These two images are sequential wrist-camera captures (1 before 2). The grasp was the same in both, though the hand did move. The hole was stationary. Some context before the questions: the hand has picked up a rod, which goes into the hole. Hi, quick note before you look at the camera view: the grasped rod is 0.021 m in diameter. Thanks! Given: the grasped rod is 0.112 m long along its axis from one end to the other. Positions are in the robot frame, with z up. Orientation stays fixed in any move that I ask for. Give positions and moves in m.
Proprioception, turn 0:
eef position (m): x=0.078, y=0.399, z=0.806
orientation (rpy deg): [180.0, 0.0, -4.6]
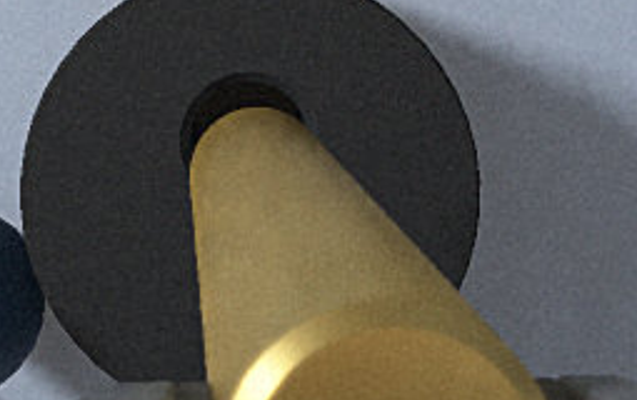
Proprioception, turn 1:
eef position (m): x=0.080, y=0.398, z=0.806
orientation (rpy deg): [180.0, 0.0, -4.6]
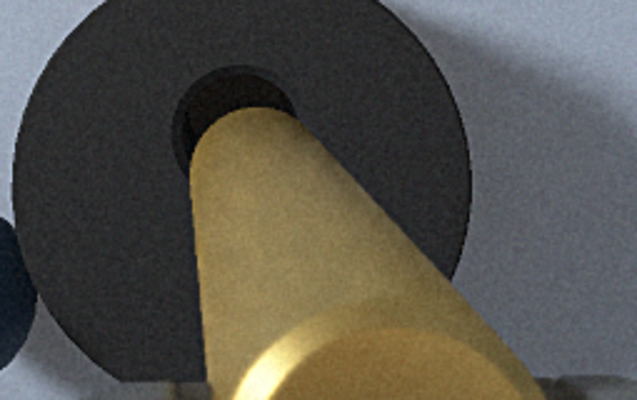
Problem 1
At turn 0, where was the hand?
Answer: x=0.078, y=0.399, z=0.806
